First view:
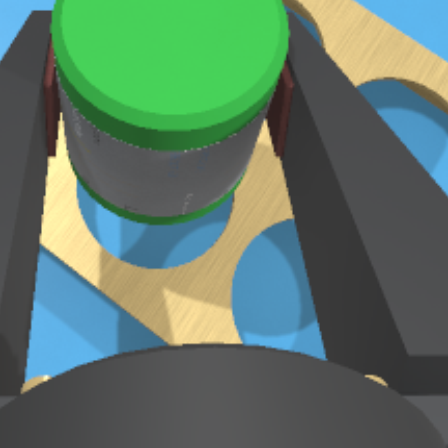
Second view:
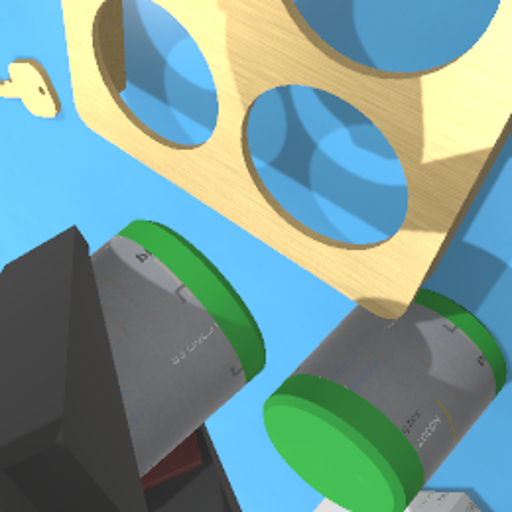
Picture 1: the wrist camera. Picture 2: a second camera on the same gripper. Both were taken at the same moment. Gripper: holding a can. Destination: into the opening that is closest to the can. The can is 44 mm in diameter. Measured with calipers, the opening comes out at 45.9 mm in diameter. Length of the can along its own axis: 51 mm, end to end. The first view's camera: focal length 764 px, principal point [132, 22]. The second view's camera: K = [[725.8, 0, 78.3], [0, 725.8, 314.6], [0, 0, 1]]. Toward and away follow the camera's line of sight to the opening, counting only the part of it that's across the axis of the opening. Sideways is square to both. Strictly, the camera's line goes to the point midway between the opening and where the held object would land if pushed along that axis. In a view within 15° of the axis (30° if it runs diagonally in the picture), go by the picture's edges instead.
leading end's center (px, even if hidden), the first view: [158, 137]
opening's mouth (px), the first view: [156, 185]
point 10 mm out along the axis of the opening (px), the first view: [160, 178]
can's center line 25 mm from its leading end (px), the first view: [163, 86]
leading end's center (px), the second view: [200, 291]
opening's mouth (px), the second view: [317, 172]
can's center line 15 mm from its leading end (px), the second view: [150, 334]
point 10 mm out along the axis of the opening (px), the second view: [291, 196]
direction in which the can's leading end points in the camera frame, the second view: [0.76, -0.63, 0.13]
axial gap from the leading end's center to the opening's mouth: 41.7 mm
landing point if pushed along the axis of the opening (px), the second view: [313, 186]
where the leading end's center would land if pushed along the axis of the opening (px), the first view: [142, 175]

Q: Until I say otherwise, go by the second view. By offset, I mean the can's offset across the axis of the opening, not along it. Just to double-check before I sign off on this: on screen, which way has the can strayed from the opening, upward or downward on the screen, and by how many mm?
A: Downward, 1.9 mm

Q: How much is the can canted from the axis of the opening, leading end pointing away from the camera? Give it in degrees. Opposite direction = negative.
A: -10.9

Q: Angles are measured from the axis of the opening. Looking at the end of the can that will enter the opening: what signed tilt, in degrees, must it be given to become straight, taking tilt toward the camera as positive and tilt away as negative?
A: -10.9°

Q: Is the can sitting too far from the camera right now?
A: Yes
